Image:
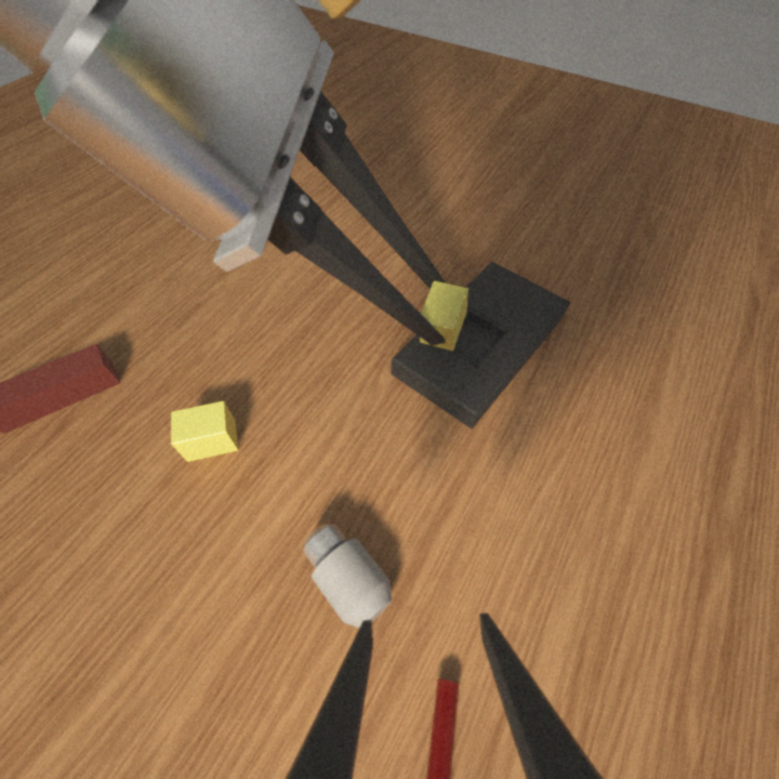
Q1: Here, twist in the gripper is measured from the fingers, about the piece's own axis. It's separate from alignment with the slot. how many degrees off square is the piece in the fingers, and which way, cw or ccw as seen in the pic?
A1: 11° cw
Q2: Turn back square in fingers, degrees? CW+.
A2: -11°
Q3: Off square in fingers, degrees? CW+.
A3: +11°
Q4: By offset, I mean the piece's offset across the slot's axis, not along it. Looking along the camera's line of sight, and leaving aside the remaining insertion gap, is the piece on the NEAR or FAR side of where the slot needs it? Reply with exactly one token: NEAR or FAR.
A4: NEAR
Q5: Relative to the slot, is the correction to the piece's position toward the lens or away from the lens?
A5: Away from the lens
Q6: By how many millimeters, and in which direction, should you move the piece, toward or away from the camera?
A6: 10.9 mm away from the camera
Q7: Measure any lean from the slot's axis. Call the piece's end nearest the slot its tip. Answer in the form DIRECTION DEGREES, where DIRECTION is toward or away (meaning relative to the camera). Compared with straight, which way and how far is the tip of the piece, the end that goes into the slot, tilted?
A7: away 10
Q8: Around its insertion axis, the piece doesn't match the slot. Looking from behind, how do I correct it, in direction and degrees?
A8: Clockwise by 19°
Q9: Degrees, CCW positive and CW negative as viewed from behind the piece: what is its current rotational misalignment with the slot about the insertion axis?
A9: 19°
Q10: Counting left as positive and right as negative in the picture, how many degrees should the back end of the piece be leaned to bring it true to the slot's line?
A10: -5°
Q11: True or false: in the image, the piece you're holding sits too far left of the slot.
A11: True
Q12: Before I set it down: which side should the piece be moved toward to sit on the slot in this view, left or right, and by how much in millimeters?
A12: Right, 17.4 millimeters
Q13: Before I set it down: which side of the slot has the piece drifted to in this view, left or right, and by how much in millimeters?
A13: Left, 17.4 millimeters
